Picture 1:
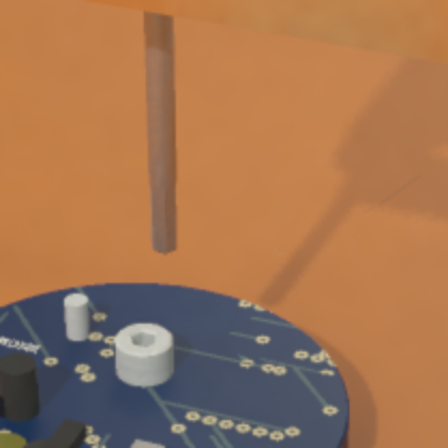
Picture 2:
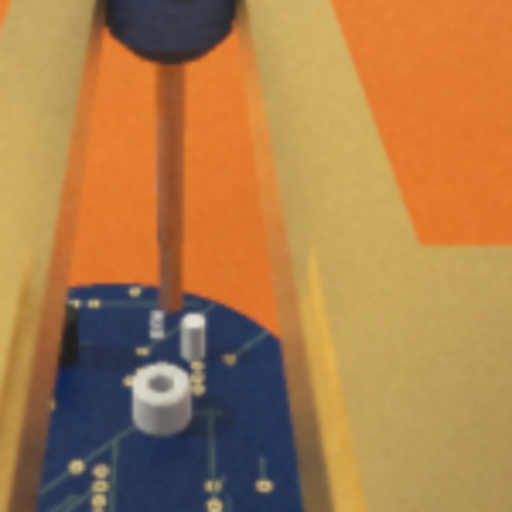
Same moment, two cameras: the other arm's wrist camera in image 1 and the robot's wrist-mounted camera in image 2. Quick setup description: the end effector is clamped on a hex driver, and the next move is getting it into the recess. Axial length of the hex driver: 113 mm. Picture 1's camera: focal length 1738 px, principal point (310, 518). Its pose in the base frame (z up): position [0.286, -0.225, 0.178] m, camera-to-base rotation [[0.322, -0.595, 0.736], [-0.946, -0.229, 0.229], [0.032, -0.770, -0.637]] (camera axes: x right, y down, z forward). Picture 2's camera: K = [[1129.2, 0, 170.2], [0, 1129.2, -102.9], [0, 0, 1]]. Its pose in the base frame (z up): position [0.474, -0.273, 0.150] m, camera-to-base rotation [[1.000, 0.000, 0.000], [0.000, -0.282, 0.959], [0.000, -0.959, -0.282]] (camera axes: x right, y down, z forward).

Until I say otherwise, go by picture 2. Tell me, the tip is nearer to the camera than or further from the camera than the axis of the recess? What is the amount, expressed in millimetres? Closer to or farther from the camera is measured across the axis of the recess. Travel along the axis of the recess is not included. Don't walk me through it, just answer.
nearer, 2.9 mm
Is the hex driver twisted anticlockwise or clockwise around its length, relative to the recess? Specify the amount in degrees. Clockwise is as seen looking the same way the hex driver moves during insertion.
Can't tell exactly from this view: probably between 10° clockwise and 20° anticlockwise. I'd look again from closer, or from another side.
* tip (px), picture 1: (164, 247)
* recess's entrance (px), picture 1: (143, 337)
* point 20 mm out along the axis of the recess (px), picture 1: (139, 211)
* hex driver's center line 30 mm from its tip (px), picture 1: (159, 37)
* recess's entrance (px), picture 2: (161, 381)
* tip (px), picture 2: (170, 306)
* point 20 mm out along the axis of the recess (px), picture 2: (161, 256)
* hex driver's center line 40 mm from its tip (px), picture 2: (170, 27)
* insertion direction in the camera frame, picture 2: [0.00, 0.96, 0.28]
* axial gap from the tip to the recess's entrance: 14.4 mm
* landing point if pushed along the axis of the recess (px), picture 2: (170, 396)
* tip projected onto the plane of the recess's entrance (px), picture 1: (166, 337)
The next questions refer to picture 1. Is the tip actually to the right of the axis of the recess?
yes
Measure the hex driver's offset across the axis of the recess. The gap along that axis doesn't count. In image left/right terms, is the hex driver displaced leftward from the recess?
No
